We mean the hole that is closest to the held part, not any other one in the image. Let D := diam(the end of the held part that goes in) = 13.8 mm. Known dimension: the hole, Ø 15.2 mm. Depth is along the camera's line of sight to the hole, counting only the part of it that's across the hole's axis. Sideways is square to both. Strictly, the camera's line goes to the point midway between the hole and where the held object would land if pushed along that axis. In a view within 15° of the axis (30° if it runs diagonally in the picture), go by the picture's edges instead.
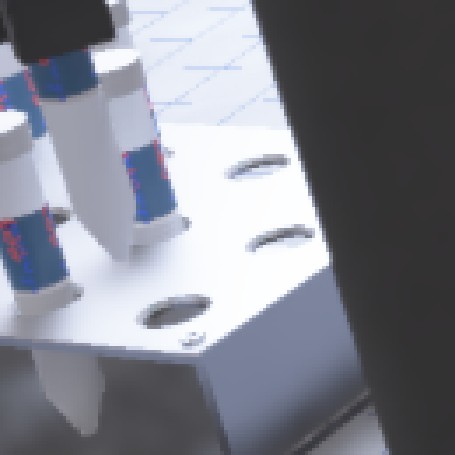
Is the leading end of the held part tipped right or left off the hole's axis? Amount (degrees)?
0 degrees
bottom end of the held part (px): (122, 259)
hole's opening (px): (174, 311)
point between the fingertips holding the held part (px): (54, 38)
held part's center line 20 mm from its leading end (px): (97, 180)
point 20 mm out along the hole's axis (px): (151, 234)
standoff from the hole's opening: 17 mm
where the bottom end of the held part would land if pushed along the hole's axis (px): (141, 323)
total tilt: 3 degrees
